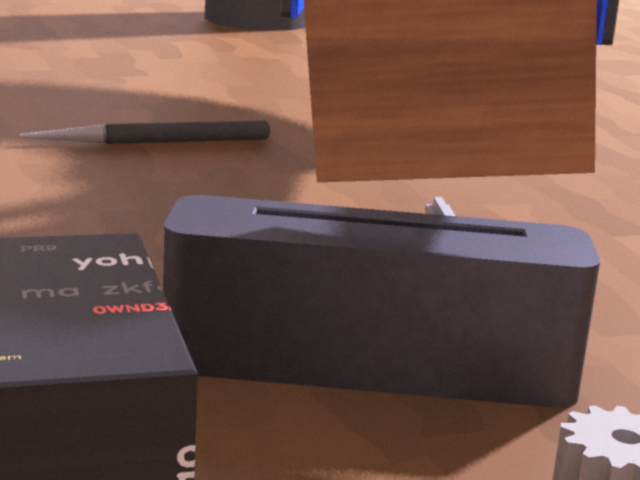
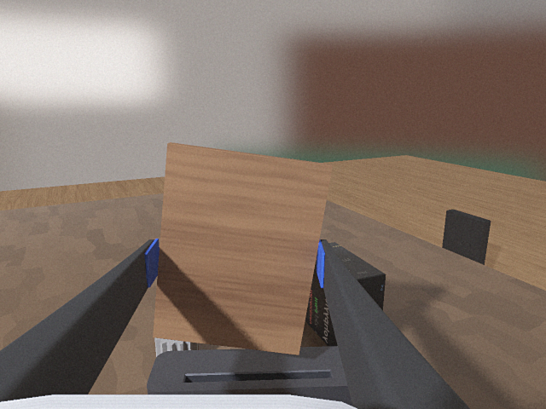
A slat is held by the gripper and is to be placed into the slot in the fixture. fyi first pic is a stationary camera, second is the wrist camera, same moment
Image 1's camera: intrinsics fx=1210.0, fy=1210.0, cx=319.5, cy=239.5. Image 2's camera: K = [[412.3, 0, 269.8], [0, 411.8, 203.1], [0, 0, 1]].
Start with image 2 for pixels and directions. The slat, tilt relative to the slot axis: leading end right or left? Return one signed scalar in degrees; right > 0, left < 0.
-8
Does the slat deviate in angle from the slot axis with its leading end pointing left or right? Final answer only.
Left
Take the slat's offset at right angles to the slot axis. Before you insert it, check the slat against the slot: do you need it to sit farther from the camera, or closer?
Closer
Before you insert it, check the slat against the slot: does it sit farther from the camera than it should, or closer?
Farther
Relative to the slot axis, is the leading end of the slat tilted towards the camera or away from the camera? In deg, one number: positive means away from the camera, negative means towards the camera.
0
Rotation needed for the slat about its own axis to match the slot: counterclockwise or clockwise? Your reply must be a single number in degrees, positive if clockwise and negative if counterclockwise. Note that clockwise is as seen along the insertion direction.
-3
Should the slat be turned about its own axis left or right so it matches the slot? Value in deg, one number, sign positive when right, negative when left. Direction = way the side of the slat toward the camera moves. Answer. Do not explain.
3
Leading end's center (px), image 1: (454, 175)
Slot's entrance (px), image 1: (389, 221)
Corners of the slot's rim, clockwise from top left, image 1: (256, 207), (522, 229), (524, 235), (254, 213)
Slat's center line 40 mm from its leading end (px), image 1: (448, 17)
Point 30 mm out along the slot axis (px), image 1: (399, 109)
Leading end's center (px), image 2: (226, 343)
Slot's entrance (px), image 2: (258, 375)
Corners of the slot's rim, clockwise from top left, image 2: (185, 374), (330, 370), (331, 377), (184, 381)
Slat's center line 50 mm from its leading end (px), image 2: (239, 246)
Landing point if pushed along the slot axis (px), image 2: (227, 371)
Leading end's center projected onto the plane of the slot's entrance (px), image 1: (447, 231)
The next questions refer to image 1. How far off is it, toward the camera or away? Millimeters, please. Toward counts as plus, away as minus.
+3 mm
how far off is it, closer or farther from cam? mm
closer, 3 mm
